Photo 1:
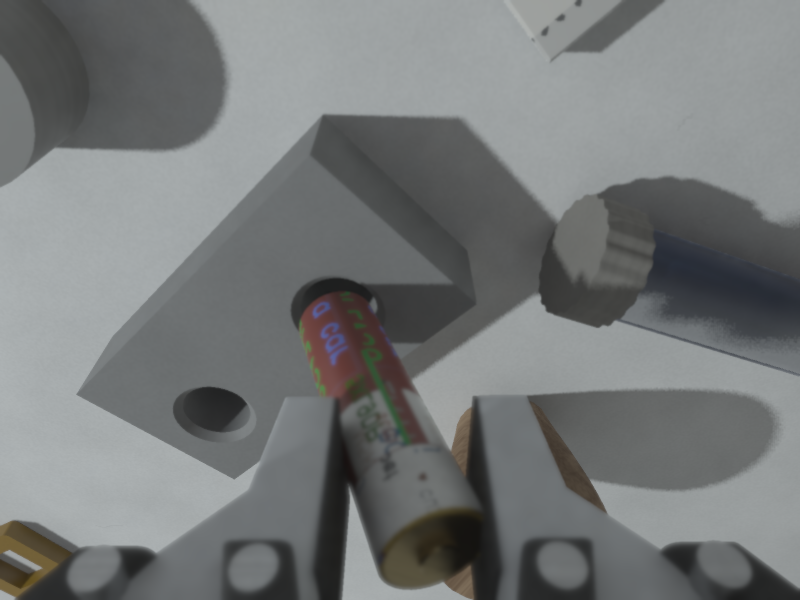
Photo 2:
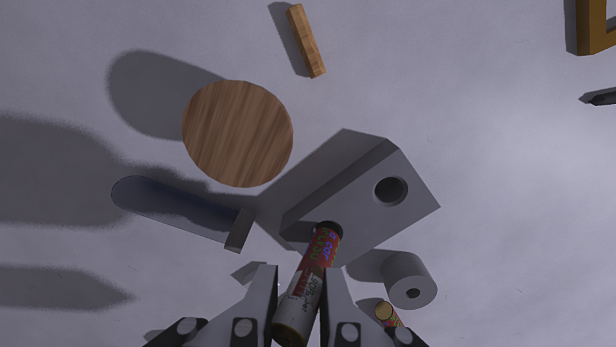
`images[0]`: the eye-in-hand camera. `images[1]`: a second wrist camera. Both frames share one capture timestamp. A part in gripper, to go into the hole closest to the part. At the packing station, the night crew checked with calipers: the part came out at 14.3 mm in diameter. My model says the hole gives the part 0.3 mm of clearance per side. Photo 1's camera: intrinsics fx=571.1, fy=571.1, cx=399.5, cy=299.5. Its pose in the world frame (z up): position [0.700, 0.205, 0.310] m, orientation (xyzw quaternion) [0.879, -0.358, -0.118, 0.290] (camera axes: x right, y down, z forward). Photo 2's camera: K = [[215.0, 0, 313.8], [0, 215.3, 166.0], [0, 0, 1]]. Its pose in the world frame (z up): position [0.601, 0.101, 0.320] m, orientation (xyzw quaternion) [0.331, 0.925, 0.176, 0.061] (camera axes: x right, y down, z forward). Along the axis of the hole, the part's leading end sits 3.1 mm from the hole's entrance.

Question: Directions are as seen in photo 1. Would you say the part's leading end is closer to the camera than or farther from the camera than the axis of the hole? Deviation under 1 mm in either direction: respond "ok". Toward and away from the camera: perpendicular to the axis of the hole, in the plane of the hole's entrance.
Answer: ok
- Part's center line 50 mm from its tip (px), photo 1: x=436, y=552
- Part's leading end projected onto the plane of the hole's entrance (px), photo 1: x=338, y=313
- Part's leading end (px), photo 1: x=336, y=323
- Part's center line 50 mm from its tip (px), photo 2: x=286, y=338
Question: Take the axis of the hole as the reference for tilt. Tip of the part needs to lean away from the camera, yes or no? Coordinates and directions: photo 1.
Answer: No
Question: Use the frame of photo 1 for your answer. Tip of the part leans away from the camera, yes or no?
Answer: Yes
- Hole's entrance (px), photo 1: x=338, y=314
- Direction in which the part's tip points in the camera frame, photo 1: [-0.32, -0.50, 0.80]
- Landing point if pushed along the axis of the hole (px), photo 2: x=326, y=234
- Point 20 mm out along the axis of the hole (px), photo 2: x=329, y=262
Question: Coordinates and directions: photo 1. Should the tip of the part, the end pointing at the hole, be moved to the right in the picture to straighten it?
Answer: Yes
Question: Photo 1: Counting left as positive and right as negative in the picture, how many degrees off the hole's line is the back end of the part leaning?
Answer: -18°
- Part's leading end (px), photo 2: x=326, y=237
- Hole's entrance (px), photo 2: x=326, y=233
